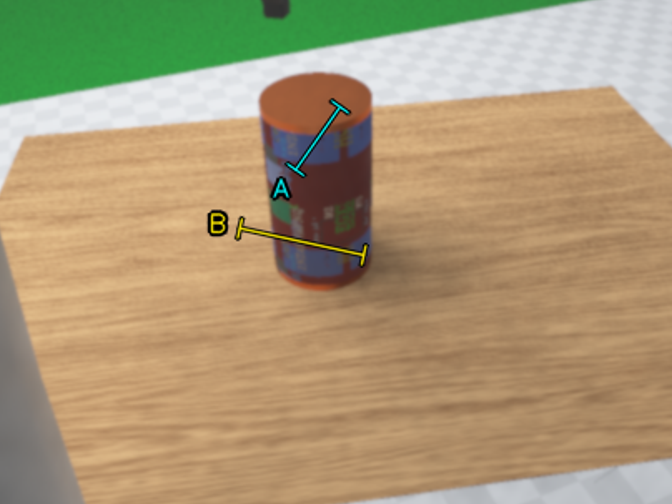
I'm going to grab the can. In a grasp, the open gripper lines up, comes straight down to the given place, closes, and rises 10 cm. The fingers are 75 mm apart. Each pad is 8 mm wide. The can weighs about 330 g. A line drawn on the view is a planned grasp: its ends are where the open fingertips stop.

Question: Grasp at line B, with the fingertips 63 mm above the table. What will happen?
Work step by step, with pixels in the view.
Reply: Open fingertips: (239, 228) and (363, 255)
Way in: clear.
Between the pads: nothing. They close 21 mm to the side of it.
Answer: The fingers miss it, and close on air.
